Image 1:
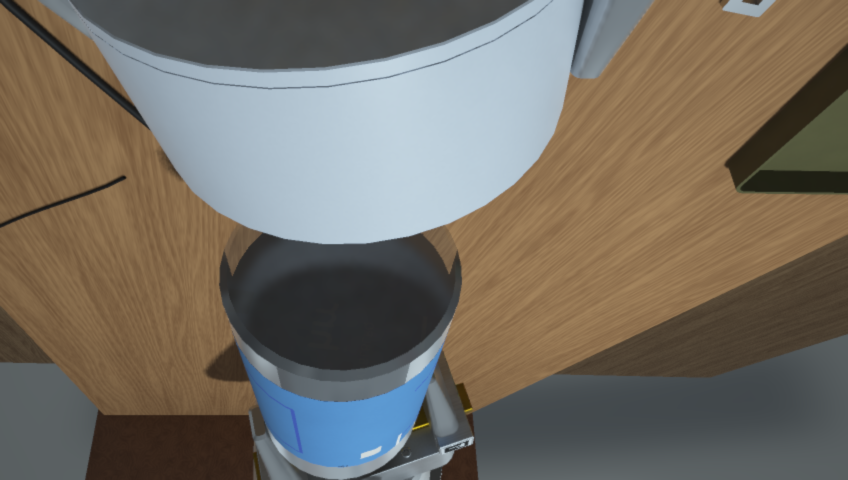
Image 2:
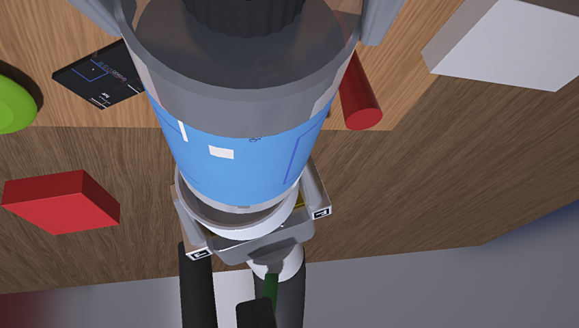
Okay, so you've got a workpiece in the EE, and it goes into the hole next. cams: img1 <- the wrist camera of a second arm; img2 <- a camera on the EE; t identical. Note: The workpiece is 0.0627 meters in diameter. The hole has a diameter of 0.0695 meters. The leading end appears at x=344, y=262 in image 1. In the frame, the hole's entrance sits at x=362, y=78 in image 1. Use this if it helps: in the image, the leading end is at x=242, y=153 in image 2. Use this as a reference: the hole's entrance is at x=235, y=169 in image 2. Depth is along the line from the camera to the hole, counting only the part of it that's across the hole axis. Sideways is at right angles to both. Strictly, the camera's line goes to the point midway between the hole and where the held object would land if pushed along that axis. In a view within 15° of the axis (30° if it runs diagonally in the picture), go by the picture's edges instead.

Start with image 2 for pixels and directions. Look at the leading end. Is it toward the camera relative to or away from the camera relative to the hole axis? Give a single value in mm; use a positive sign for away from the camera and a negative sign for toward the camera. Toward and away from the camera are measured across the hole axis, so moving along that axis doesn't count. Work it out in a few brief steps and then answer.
Image 2: leading end at x=242, y=153, hole at x=235, y=169
Image 1: leading end at x=344, y=262, hole at x=362, y=78
Let g be the gap along the axis, d the offset away from image 2's camera, and s the offset to the right in image 2
s ≈ 7.7 mm
In image 2 it looks 5.1 mm out along the axis: 0.38 g + 0.93 d - 0.04 s = 5.1
In image 1 it looks 44.3 mm out along the axis: 0.76 g - 0.59 d - 0.28 s = 44.3
Solving: g = 49.8 mm, d = -14.5 mm
So: -14.5

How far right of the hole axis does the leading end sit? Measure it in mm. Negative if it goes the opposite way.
+7.7

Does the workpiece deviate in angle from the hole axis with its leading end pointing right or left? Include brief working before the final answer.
Leading end at x=242, y=153
50 mm back along its center line: x=242, y=103
If it were straight, that would be at x=220, y=105
The difference has a component of 21.0 px right
At about 2.61 px/mm, that's 21.0 / 2.61 = 8.0 mm
Its tail end leans asin(8.0 / 50) = 9° that way, so its leading end points left
So: Left

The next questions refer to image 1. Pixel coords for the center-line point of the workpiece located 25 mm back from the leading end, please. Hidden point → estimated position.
x=343, y=307

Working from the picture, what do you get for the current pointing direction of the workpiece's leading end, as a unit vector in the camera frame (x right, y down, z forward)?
[0.12, -0.56, -0.82]

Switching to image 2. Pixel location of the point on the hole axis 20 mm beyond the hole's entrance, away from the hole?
x=228, y=158

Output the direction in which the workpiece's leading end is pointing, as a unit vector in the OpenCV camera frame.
[-0.11, 0.36, 0.93]

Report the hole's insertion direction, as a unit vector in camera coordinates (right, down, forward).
[0.06, 0.34, 0.94]

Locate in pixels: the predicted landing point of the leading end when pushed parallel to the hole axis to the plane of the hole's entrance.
x=256, y=182

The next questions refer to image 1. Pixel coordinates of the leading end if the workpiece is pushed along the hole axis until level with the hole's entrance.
x=299, y=125

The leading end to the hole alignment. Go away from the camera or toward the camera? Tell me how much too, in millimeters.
8.7 mm away

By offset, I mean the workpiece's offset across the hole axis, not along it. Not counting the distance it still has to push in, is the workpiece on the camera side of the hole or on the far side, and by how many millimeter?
On the camera side, 8.7 mm.

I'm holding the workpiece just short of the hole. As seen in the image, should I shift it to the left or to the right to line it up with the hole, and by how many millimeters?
To the right, 13.9 mm
